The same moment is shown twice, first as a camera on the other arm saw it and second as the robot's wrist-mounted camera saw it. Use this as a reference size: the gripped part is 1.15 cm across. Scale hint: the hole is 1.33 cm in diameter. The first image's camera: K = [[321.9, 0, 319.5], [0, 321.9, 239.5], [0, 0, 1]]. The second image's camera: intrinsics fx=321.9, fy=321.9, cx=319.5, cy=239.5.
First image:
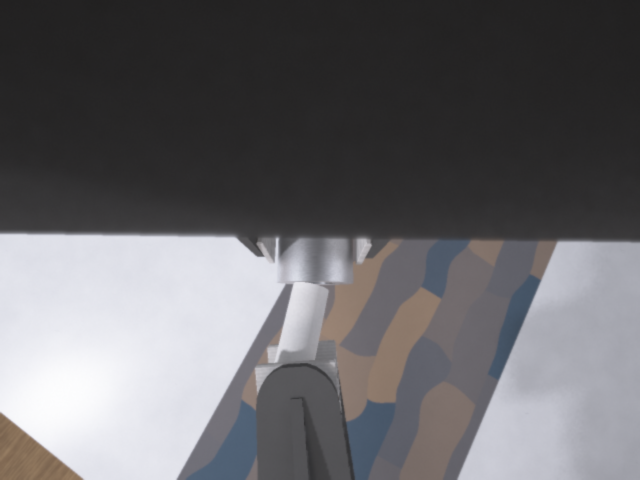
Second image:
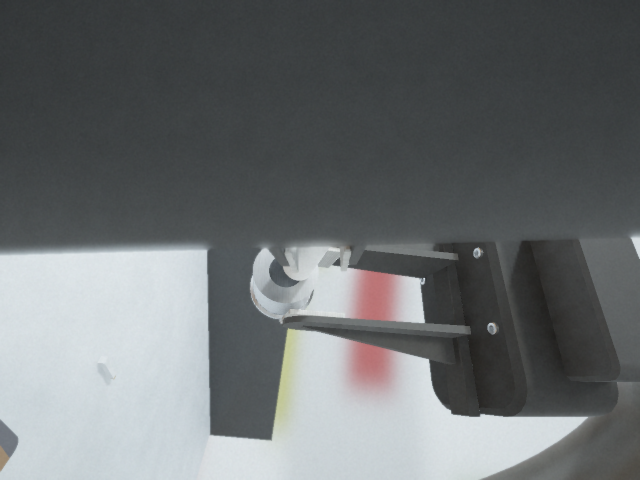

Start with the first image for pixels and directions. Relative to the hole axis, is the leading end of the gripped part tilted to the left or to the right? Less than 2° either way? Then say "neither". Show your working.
Leading end at (311, 287)
20 mm back along its center line: (296, 352)
If it were straight, that would be at (309, 352)
The difference has a component of 12.8 px to the left
At about 3.29 px/mm, that's 12.8 / 3.29 = 3.9 mm
Its rear end leans asin(3.9 / 20) = 11° that way, so its leading end points to the right
Answer: right
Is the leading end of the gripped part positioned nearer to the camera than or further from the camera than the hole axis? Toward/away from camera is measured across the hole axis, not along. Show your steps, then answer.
The first image: leading end at (311, 287), hole at (315, 283)
The second image: leading end at (297, 267), hole at (286, 270)
Let g be the gap along the axis, d the offset away from the first image's camera, and s the offset to the right in the first image
s ≈ -1.3 mm
In the first image it looks 1.4 mm out along the axis: 1.0 g + 0.05 d = 1.4
In the second image it looks 3.9 mm across the axis (right is positive): -0.99 d + 0.13 s = 3.9
Solving: g = 1.6 mm, d = -4.1 mm
Answer: nearer
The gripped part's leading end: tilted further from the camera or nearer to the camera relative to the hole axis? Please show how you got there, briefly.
If it were straight, the gripped part would be seen about 88° from end-on
It's seen about 77° from end-on
Its rear end leans 88 - 77 = 11° nearer to the camera, so its leading end points further from the camera
Answer: further
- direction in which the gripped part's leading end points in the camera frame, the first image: [0.20, -0.91, 0.36]
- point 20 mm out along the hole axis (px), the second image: (290, 251)
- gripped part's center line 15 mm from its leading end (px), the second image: (310, 246)
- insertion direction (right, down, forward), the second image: [-0.17, 0.41, 0.90]
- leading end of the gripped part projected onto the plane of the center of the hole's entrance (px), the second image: (297, 268)
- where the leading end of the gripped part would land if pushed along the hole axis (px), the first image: (311, 282)
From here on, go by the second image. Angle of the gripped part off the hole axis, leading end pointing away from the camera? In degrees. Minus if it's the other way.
-13
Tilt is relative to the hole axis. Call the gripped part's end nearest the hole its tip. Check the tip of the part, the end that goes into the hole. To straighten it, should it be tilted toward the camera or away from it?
Away from it
